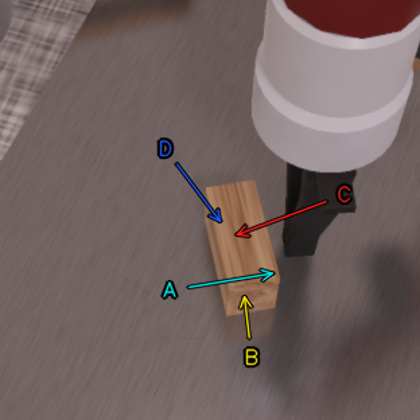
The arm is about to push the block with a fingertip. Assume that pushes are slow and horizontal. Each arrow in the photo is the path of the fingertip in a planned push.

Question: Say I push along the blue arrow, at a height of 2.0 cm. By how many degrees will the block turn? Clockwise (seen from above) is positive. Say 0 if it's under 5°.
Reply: 0
